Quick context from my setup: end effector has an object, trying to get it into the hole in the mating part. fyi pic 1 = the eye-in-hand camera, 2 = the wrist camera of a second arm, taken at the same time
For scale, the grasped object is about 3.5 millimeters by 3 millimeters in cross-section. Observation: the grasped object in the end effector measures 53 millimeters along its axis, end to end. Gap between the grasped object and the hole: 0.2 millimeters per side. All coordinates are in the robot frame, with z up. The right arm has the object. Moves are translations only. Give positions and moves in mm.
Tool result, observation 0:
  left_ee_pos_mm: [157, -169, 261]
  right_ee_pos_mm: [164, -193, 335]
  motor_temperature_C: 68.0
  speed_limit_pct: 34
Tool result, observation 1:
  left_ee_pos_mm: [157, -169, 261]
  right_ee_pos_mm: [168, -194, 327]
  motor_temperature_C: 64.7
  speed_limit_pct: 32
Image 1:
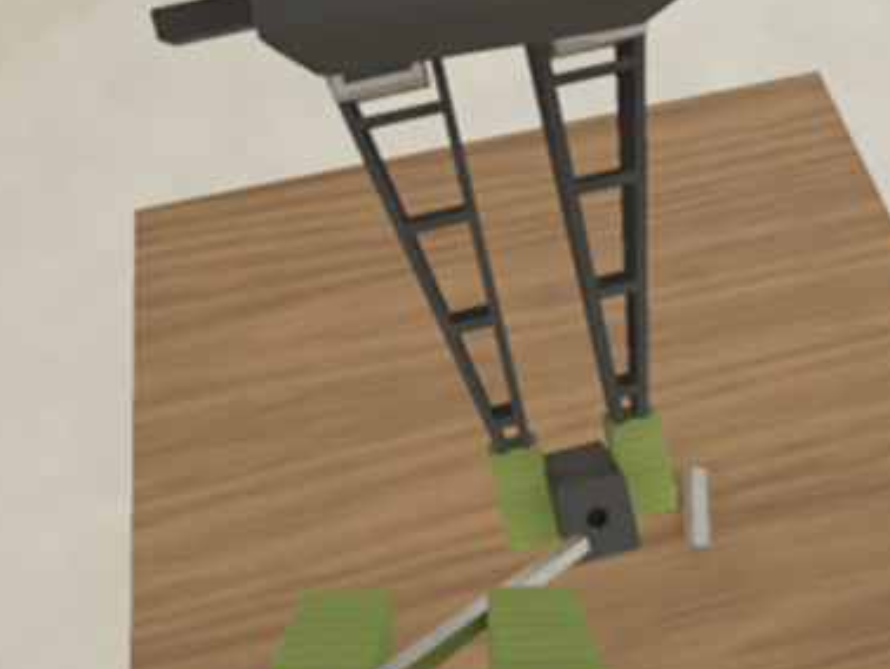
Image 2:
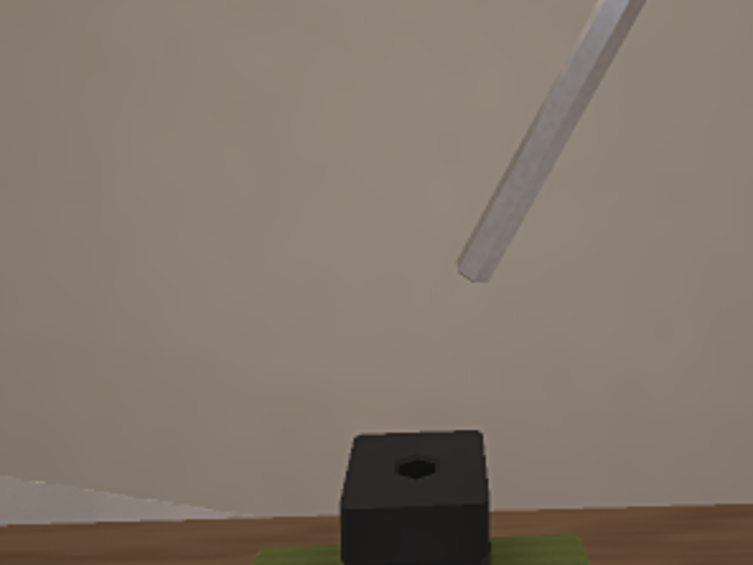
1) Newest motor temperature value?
64.7 C

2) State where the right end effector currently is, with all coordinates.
[168, -194, 327]
